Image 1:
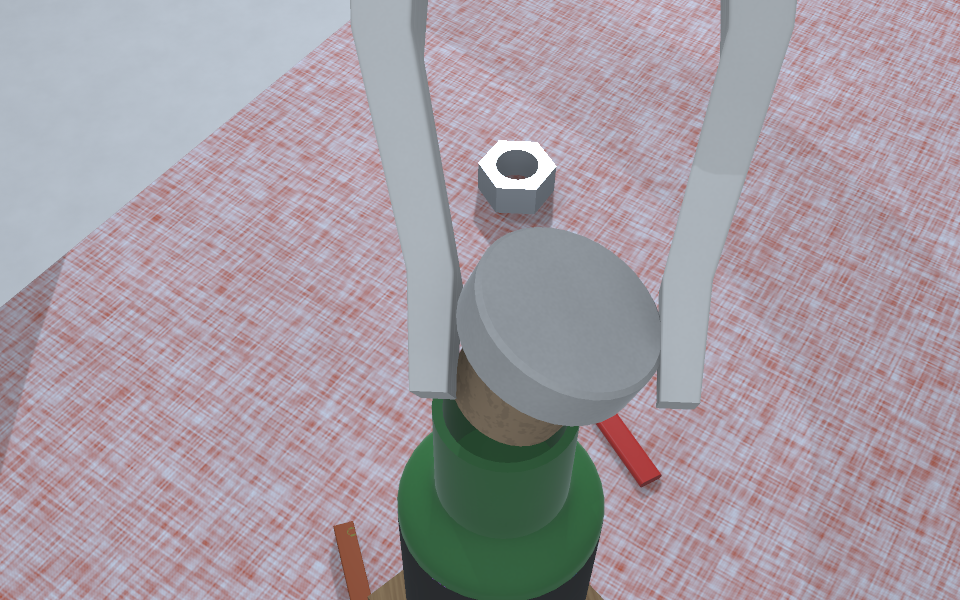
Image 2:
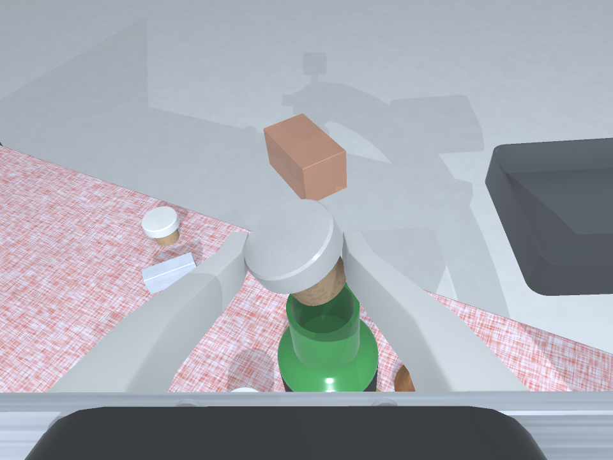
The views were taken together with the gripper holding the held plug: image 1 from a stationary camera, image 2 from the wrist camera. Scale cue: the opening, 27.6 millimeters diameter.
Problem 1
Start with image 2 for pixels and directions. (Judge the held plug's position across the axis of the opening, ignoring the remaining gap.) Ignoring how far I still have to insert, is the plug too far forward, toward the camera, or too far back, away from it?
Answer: It's too far back.
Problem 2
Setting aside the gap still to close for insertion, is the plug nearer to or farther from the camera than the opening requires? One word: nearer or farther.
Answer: farther
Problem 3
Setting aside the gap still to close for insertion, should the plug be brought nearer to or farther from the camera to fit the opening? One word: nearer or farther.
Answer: nearer
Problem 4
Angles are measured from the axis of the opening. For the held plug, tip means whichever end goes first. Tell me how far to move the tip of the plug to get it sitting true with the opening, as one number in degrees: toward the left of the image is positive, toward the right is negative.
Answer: 21°
